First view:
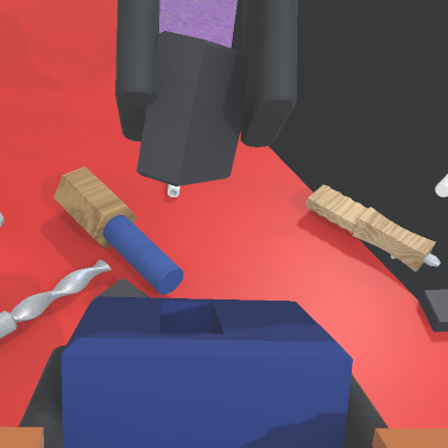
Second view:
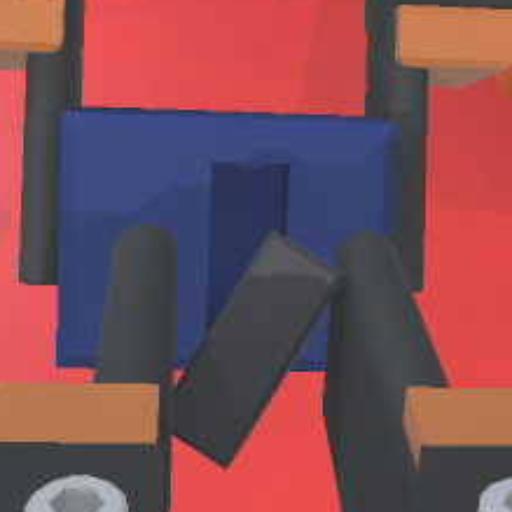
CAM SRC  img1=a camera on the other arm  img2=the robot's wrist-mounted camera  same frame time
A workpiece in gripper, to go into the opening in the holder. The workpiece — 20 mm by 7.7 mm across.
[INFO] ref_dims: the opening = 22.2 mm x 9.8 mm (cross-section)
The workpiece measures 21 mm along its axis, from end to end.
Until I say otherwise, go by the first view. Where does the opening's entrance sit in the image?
[189, 315]
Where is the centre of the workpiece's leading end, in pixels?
[186, 177]
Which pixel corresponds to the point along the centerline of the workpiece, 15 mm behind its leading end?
[204, 85]
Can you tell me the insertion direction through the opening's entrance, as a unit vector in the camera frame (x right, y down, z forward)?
[-0.04, 0.97, 0.24]
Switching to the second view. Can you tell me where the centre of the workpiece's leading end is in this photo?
[267, 336]
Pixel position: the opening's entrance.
[247, 250]
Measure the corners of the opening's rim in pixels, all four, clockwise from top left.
[211, 161], [289, 164], [283, 337], [205, 335]
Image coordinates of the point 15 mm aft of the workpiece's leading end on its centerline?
[254, 344]
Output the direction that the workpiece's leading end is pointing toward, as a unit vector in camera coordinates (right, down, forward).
[0.06, 0.10, 0.99]
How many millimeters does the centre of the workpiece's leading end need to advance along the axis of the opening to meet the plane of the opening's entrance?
23 mm
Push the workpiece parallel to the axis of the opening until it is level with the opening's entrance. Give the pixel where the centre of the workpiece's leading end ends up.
[254, 293]
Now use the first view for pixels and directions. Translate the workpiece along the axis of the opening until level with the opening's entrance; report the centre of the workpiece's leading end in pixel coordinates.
[182, 308]
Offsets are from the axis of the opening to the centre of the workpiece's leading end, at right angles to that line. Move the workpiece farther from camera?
No
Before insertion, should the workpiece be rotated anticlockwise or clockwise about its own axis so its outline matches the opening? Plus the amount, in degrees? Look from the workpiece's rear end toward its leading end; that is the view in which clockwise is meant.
29.6° anticlockwise
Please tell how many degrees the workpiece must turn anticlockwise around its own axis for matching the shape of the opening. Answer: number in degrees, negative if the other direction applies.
29.6
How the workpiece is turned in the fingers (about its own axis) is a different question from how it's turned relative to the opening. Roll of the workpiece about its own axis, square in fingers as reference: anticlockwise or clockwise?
Clockwise
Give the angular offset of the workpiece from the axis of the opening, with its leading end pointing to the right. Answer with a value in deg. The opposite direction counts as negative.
-9.6
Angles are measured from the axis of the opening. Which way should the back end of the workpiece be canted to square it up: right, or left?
It should be canted left.
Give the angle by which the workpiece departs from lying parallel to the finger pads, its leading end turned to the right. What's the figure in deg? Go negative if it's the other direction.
-9.2
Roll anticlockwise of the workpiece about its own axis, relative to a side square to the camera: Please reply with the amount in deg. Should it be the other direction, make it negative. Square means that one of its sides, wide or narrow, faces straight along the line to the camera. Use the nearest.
-26.4
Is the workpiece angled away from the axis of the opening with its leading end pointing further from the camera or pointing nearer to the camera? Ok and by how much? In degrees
9.9° further
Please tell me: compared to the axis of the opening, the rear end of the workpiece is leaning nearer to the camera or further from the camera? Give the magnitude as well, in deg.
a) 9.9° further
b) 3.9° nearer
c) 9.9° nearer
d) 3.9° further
c
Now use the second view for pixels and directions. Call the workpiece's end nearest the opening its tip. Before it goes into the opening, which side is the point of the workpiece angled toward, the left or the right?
It's angled toward the right.
